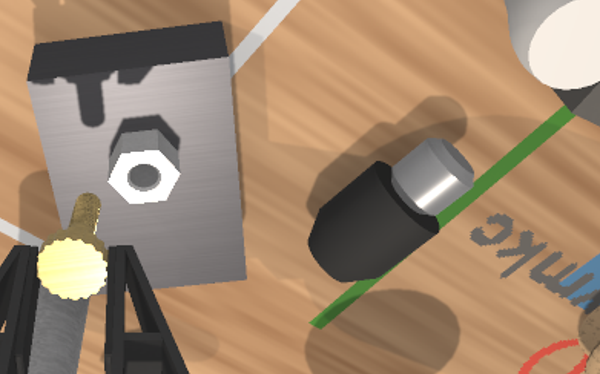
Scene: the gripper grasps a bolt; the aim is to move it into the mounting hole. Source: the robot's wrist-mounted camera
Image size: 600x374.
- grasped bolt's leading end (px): [88, 203]
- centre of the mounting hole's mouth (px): [144, 177]
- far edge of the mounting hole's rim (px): [143, 189]
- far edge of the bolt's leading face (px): [88, 214]
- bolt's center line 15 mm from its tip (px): [77, 245]
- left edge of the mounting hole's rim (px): [129, 177]
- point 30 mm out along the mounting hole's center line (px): [145, 281]
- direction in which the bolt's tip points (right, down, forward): [0.07, -0.43, 0.90]
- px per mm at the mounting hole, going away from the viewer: 4.0
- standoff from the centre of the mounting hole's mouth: 9.5 mm
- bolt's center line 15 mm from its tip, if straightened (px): [84, 256]
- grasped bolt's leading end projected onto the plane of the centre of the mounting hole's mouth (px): [90, 174]

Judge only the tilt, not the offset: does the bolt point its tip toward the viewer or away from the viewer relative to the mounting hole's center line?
away

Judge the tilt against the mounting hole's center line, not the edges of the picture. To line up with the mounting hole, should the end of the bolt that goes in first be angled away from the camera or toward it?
toward

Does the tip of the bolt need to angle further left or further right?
Further left

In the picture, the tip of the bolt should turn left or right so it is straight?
left

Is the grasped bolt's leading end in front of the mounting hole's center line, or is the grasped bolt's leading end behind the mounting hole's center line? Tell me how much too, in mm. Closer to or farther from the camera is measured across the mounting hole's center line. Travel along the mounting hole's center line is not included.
0.5 mm in front
